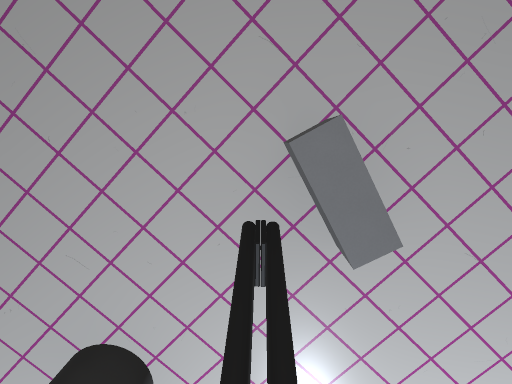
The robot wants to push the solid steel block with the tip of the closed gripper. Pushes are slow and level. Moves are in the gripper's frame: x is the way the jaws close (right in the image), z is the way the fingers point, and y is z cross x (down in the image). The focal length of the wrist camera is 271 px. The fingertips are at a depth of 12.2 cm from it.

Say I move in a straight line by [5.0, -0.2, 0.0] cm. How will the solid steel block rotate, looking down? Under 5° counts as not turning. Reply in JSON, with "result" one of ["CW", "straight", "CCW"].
{"result": "CCW"}

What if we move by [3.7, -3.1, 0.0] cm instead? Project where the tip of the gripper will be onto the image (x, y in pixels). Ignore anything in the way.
[351, 176]

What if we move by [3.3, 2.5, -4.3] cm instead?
[356, 374]
